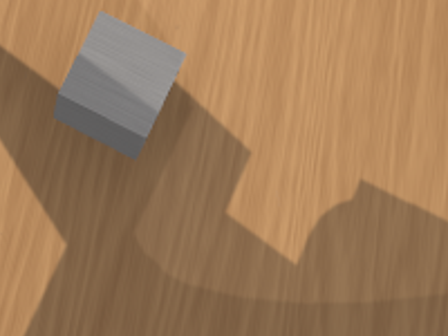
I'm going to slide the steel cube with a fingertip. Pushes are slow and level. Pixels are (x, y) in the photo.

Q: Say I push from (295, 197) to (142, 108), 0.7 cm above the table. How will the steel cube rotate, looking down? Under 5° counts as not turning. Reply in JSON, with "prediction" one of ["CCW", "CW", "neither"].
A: {"prediction": "neither"}
